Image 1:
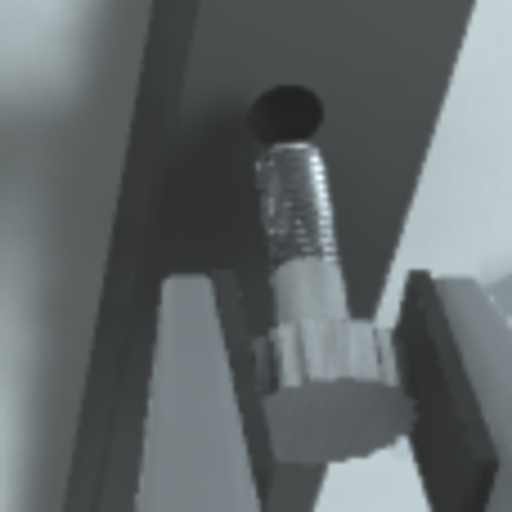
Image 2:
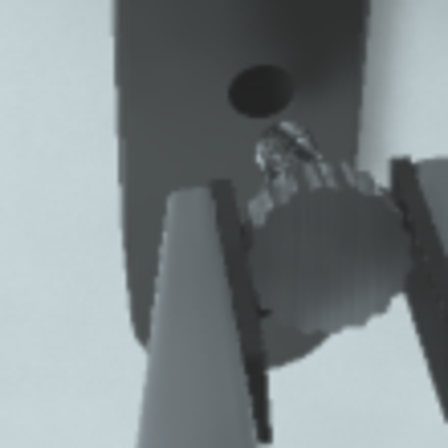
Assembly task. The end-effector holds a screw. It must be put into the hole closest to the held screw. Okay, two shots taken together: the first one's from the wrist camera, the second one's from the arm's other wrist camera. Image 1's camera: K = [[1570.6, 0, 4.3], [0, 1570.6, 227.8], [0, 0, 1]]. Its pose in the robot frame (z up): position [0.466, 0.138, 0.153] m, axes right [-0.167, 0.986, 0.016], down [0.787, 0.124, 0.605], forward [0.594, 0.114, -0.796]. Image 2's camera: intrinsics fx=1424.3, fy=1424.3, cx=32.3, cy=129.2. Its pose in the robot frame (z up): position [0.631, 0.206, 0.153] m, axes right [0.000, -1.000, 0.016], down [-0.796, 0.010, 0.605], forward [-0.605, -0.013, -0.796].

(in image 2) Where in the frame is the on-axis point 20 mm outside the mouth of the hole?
[291, 212]
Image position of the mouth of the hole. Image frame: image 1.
[285, 116]
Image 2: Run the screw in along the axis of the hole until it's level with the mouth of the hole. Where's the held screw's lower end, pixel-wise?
[272, 96]
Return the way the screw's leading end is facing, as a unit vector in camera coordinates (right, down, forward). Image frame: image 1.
[-0.01, -0.81, 0.59]
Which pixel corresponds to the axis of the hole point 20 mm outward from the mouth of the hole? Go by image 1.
[323, 246]
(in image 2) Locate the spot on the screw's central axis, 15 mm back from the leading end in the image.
[307, 206]
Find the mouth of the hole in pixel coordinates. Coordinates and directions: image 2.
[261, 91]
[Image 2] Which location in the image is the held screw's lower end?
[284, 147]
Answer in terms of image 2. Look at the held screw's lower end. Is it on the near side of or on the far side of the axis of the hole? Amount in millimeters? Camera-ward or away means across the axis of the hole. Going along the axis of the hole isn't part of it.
1.0 mm to the far side
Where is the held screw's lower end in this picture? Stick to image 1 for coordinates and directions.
[289, 162]
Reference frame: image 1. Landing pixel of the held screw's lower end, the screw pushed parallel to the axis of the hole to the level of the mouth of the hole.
[274, 109]
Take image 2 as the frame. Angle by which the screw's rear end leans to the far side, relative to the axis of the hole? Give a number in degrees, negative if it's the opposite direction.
-16.3
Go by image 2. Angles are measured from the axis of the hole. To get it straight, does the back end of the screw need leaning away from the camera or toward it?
Away from the camera
